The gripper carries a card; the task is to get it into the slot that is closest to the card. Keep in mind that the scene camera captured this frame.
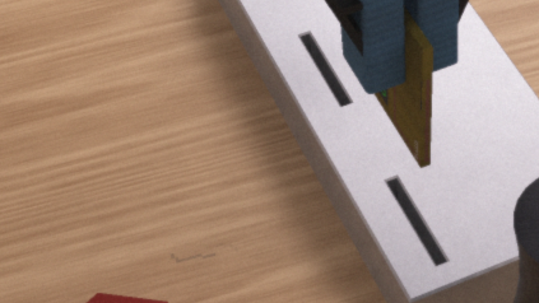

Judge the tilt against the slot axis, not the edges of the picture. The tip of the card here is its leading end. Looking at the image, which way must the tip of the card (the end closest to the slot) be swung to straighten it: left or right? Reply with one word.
right
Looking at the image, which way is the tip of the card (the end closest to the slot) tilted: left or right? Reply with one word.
left
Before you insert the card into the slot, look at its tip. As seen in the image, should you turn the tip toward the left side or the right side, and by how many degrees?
The right side, 2 degrees
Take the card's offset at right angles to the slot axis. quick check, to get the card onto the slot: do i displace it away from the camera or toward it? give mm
toward the camera, 6 mm
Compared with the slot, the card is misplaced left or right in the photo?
Left
